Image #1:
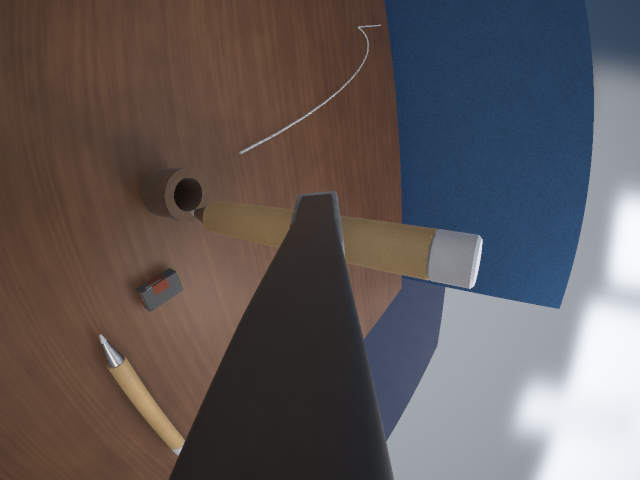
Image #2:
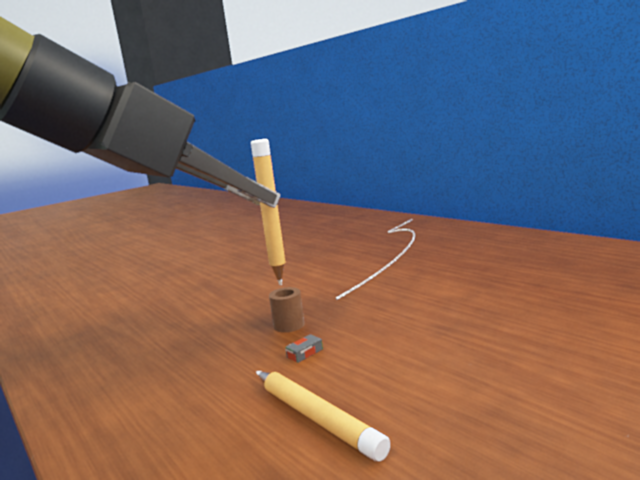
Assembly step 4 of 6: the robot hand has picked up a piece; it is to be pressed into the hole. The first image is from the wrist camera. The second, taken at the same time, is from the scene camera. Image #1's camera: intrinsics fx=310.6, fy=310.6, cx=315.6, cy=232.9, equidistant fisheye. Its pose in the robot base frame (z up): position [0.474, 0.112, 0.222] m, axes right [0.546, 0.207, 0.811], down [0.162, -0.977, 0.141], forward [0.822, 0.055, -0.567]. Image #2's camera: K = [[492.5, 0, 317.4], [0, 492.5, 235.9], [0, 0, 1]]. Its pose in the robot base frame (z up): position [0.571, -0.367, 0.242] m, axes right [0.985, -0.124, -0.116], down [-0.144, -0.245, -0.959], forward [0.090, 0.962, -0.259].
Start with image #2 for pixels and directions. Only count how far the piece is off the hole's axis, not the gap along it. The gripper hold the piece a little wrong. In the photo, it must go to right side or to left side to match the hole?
Right side
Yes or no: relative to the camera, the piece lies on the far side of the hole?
No
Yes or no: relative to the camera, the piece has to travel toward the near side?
No
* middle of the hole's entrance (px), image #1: (188, 194)
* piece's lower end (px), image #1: (191, 212)
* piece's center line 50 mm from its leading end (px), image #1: (248, 222)
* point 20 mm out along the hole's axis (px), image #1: (206, 196)
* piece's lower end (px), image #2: (280, 284)
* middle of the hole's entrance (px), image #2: (284, 293)
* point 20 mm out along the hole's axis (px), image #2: (281, 275)
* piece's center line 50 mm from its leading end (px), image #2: (273, 238)
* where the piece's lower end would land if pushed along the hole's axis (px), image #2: (282, 297)
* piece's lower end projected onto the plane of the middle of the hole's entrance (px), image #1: (180, 210)
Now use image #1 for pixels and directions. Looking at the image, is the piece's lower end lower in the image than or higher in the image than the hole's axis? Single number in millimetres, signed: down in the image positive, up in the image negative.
10.3
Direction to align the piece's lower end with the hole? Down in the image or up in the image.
up
